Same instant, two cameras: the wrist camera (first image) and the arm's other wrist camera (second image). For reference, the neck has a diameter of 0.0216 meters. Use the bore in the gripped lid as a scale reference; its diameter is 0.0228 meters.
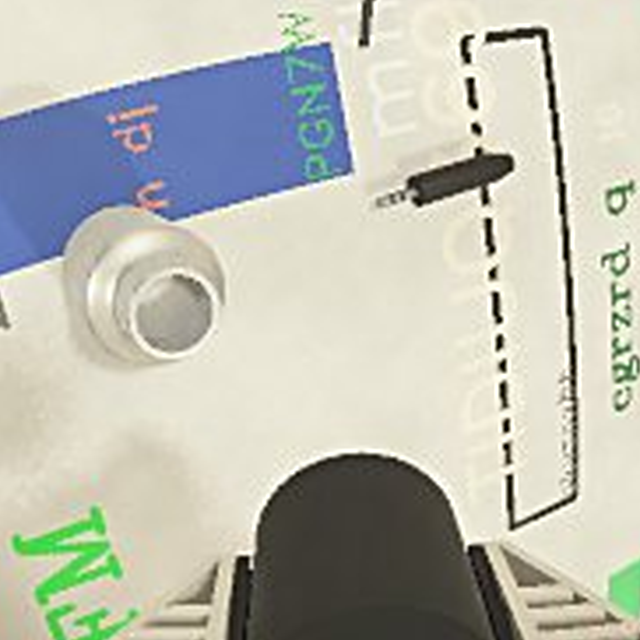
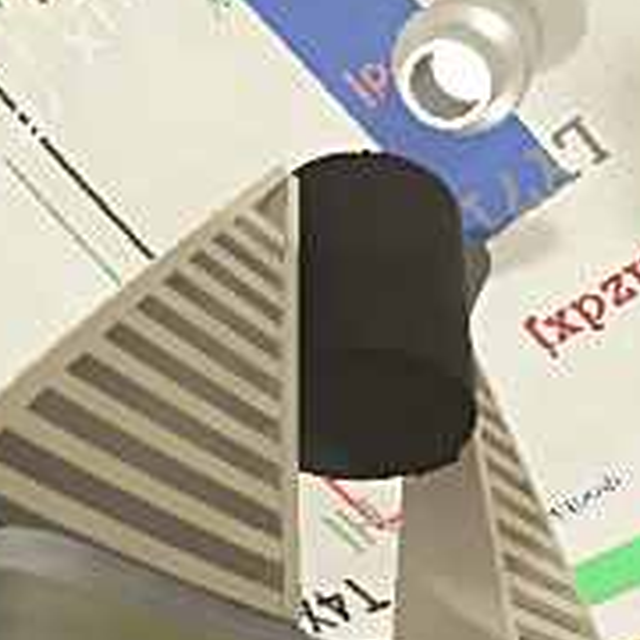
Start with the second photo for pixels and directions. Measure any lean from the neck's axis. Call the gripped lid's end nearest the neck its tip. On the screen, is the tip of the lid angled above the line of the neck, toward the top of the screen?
Yes
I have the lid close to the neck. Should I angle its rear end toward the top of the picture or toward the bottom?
Top
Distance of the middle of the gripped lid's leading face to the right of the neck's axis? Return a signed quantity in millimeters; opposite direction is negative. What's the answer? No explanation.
7.4
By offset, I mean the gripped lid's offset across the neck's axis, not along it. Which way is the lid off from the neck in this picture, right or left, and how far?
Right, 7.4 mm
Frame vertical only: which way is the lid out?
Toward the top
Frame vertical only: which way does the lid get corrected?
Toward the bottom
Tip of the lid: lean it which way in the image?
Right
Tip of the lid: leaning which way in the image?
Left
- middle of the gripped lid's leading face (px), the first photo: [356, 541]
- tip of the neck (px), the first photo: [175, 314]
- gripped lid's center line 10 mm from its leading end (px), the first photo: [362, 587]
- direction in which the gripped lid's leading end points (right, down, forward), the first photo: [0.01, -0.41, 0.91]
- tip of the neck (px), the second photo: [445, 84]
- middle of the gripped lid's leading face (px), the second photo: [362, 227]
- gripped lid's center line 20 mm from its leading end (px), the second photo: [358, 347]
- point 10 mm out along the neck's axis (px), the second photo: [436, 95]
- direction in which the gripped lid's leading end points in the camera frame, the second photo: [-0.06, -0.76, 0.65]
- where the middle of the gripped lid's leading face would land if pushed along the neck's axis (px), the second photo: [477, 70]
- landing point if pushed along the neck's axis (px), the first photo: [174, 350]
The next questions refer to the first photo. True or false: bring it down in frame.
False
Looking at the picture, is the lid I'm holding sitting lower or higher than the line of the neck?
lower
